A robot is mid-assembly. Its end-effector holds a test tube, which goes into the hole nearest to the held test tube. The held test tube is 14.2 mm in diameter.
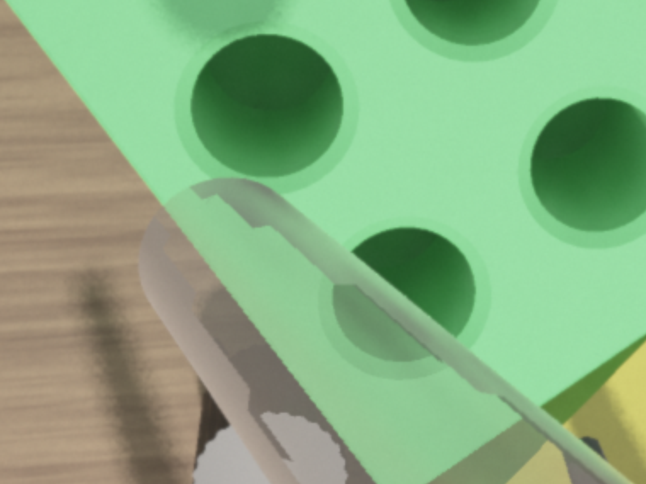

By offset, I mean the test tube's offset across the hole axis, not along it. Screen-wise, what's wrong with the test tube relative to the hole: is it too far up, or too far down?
It's too far down on the screen.
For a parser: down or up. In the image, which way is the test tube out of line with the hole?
down
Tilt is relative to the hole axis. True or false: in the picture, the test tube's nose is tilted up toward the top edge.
False
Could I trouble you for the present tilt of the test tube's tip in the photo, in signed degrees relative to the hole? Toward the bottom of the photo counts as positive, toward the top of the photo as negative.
+1.7°
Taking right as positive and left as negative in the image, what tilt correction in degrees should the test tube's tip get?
13.2°
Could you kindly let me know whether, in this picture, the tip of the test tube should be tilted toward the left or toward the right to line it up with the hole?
The tip should be tilted toward the right.
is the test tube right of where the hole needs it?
no
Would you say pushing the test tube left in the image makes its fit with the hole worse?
Yes
